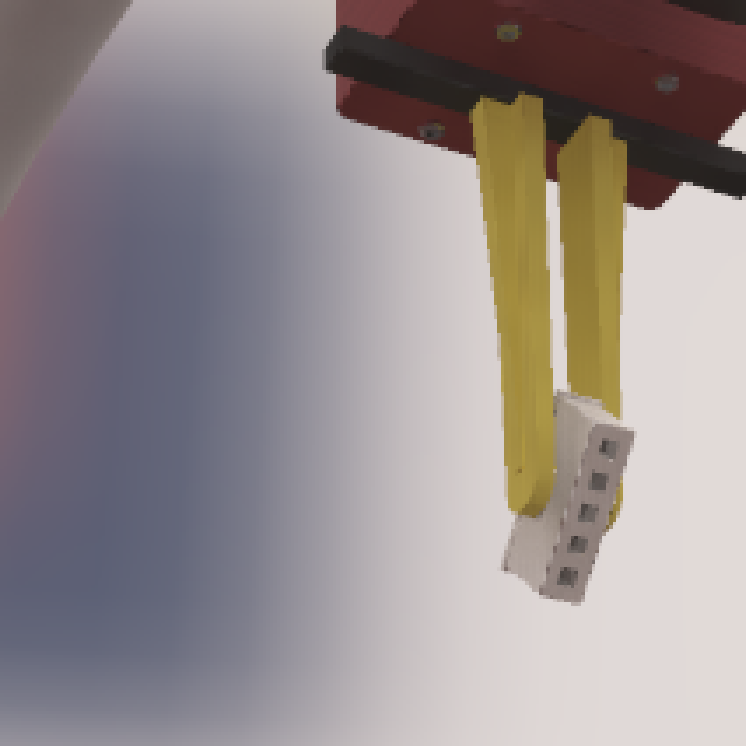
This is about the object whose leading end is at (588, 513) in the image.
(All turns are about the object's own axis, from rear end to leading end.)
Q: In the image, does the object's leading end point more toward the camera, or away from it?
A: Toward

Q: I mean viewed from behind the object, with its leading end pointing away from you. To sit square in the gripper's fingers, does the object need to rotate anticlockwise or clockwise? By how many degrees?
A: Anticlockwise, 1°
